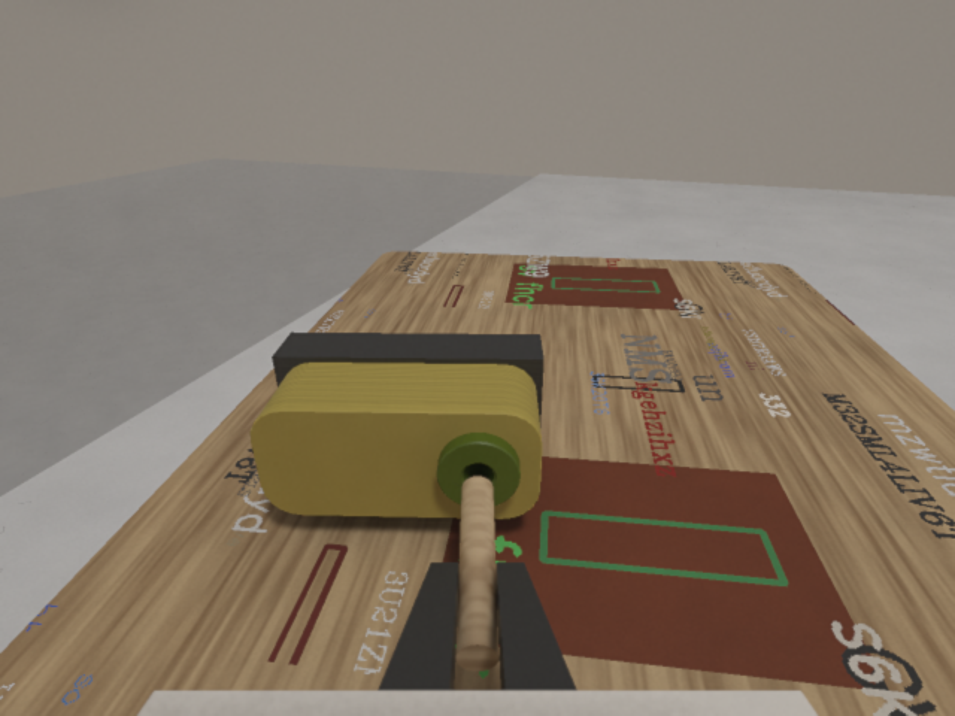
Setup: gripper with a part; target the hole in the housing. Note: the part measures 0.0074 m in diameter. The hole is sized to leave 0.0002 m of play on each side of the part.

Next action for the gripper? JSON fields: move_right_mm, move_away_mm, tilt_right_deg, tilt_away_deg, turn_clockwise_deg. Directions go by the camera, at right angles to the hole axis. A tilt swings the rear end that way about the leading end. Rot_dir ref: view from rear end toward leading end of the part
{"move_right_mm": 0.1, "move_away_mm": 2.2, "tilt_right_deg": -2, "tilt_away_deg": -2, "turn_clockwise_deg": 0}
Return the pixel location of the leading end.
(477, 488)
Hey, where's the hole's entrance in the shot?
(478, 477)
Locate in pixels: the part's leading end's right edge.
(493, 489)
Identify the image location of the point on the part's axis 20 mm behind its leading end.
(477, 554)
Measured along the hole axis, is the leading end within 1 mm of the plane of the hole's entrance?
No
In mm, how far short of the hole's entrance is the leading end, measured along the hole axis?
6.9 mm
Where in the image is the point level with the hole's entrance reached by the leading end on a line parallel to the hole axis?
(478, 470)
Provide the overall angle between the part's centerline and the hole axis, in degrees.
3
